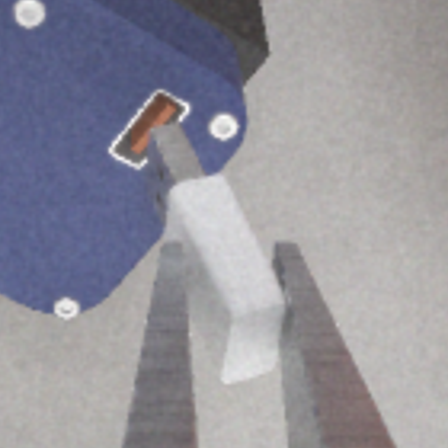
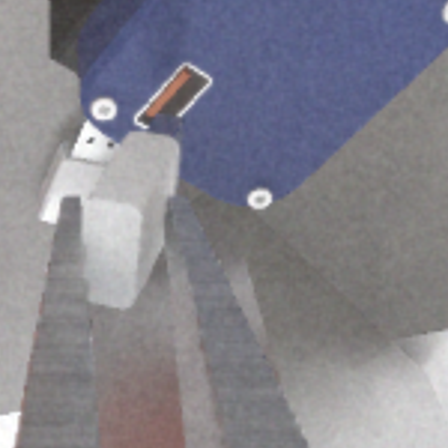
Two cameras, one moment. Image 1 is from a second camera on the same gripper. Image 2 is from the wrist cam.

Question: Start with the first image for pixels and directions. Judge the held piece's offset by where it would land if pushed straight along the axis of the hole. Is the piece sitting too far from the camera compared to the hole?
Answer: No
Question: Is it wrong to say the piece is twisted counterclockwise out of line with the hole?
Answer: No
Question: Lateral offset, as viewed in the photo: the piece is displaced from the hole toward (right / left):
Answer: Right
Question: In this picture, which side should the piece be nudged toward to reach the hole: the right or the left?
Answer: It should be nudged toward the left.
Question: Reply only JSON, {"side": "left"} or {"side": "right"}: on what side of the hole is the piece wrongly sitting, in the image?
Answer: {"side": "right"}
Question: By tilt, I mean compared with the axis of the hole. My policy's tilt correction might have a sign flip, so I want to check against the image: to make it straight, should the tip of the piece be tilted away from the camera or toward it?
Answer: The tip should be tilted away from the camera.
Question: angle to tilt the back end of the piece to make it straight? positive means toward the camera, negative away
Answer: +13°
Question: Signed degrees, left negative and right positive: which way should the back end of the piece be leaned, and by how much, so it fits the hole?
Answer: -18°
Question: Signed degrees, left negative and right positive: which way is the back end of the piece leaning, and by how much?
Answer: +18°
